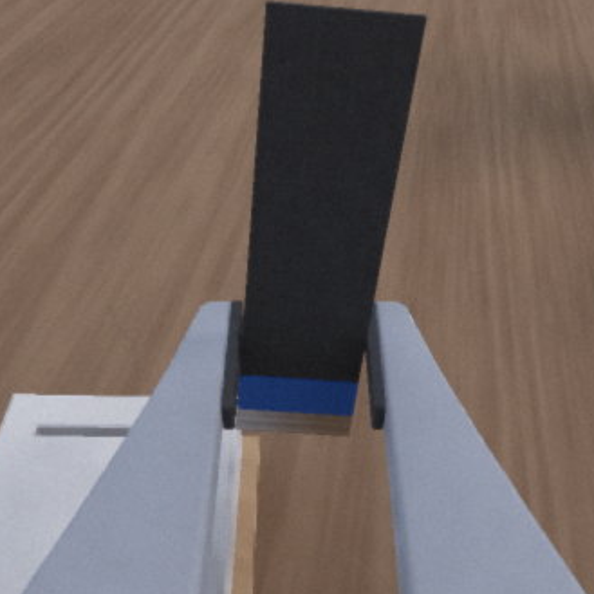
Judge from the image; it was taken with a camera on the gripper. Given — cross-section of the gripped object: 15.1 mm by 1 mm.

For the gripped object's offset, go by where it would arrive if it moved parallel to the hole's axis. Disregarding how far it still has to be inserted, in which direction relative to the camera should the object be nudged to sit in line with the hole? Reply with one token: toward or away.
away
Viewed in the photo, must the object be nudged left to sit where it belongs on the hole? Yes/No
Yes
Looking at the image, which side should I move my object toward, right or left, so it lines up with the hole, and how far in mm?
Left, 27 mm
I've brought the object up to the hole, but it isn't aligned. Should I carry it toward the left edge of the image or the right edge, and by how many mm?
The left edge, 27 mm
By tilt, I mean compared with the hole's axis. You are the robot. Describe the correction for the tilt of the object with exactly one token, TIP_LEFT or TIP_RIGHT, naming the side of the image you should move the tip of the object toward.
TIP_RIGHT
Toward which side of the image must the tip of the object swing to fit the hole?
Right
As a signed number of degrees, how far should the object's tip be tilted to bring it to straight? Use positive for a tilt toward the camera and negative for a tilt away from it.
-3°
